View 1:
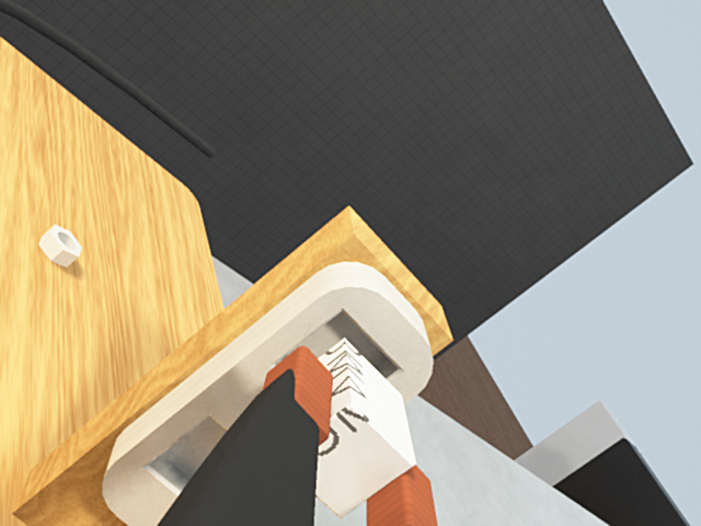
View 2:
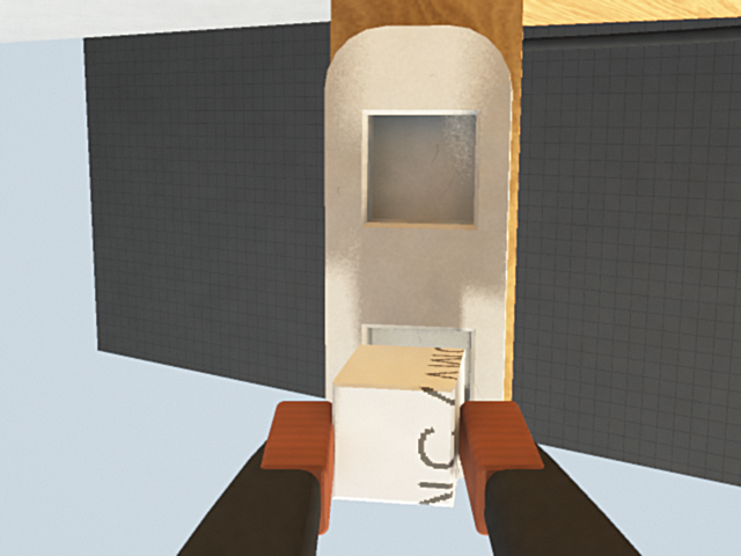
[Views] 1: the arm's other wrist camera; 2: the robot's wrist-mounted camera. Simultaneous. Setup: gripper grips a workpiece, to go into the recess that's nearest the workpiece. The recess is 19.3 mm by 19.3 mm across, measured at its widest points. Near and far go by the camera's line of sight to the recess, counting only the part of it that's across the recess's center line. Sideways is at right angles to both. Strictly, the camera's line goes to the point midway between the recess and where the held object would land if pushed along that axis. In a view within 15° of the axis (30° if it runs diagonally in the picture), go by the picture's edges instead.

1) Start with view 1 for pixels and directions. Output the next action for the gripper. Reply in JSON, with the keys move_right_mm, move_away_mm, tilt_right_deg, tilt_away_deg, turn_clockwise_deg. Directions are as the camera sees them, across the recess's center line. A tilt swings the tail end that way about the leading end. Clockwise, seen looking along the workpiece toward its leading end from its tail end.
{"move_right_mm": -0.1, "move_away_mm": 0.0, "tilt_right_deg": 0, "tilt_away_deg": 0, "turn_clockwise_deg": 0}
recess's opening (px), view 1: x=337, y=368
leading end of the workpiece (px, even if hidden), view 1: x=339, y=391
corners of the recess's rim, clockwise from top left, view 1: x=274, y=366, x=341, y=312, x=399, y=370, x=332, y=421
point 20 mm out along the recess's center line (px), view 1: x=341, y=419
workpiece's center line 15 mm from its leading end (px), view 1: x=343, y=432
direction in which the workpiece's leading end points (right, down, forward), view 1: [-0.06, -0.40, 0.92]
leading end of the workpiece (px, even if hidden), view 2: x=411, y=396
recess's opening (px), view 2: x=417, y=381
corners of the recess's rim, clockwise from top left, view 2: x=366, y=328, x=471, y=332, x=468, y=434, x=365, y=428
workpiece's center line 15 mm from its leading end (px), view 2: x=400, y=424
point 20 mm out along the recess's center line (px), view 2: x=404, y=415
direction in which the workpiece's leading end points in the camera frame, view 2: [0.16, -0.17, 0.97]
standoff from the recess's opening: 9.6 mm
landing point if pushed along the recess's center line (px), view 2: x=417, y=381
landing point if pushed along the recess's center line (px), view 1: x=337, y=368
